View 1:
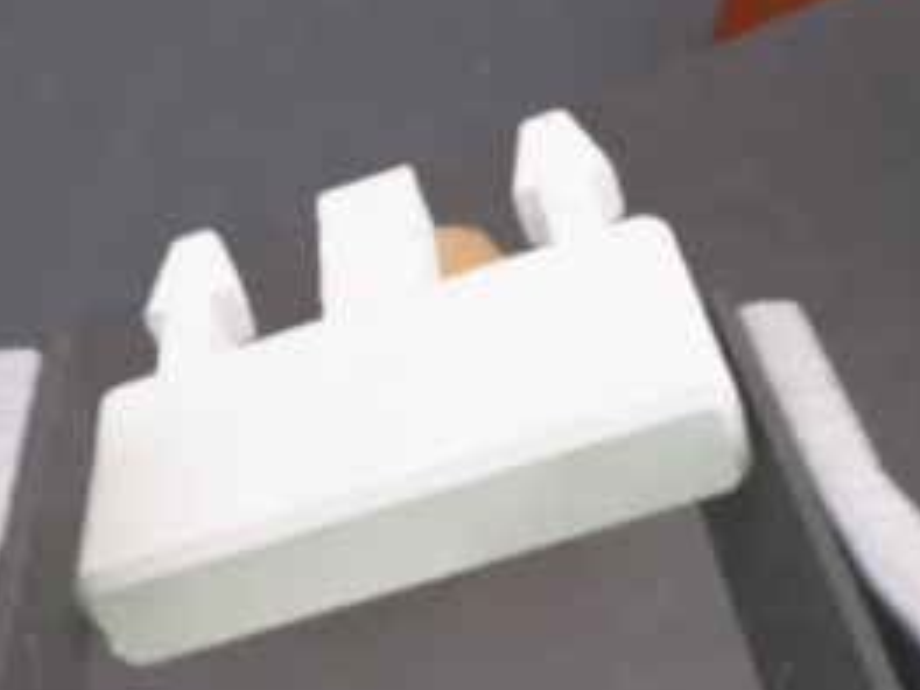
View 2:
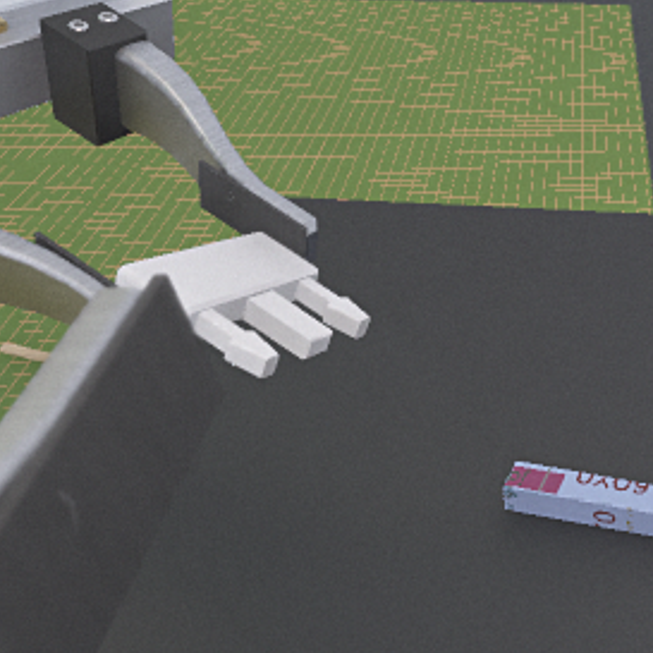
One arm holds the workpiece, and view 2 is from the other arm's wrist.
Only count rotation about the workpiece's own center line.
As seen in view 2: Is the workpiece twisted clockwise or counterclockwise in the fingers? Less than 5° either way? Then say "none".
clockwise

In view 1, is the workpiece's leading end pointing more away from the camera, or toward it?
away

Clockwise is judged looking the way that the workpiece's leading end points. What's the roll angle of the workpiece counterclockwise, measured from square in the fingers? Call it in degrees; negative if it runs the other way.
17.5

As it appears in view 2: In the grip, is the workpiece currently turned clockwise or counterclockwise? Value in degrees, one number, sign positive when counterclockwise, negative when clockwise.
-17.5

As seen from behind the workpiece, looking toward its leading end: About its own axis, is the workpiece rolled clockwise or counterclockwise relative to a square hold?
counterclockwise
